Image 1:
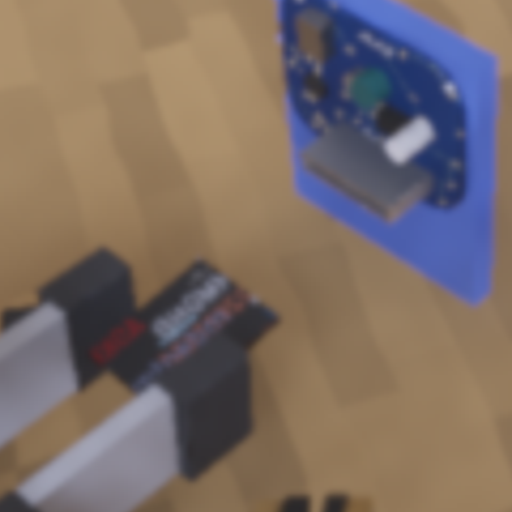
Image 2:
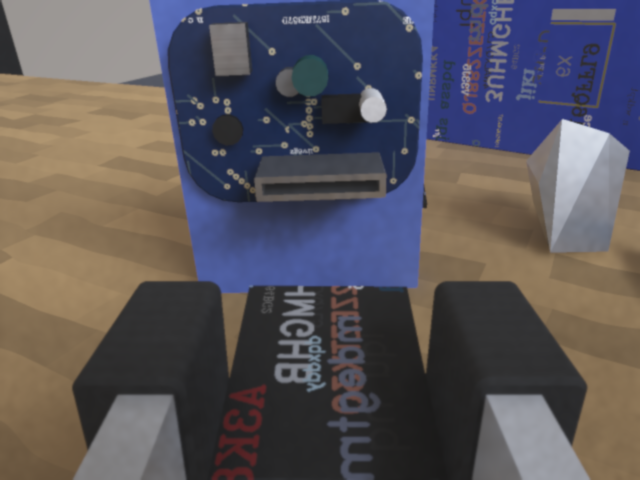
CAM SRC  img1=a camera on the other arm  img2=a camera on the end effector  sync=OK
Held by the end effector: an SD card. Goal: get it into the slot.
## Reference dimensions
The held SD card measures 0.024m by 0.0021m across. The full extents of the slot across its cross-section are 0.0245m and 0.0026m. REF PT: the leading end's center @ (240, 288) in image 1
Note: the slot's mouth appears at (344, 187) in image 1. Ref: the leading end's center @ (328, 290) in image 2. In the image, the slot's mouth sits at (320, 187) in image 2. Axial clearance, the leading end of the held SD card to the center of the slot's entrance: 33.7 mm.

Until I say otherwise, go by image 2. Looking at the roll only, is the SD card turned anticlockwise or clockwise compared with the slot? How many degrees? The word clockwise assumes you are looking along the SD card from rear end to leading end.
2° clockwise

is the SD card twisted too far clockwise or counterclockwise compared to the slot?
clockwise

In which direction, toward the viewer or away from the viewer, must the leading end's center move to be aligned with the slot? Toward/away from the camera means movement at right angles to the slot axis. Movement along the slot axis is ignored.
Toward

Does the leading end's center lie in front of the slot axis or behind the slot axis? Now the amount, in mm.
4 mm behind

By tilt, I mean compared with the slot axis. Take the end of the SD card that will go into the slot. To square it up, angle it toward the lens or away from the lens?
Away from the lens

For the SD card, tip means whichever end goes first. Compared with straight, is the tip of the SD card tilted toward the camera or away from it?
The tip is tilted 5° toward the camera.
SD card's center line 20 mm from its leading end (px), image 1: (170, 348)
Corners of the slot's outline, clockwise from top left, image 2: (261, 183), (379, 179), (379, 191), (262, 195)
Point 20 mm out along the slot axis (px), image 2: (319, 230)
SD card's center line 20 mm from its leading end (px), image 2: (327, 392)
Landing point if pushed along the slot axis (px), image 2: (327, 203)
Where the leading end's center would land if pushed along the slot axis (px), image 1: (349, 202)

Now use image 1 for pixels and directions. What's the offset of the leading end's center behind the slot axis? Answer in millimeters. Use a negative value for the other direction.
2
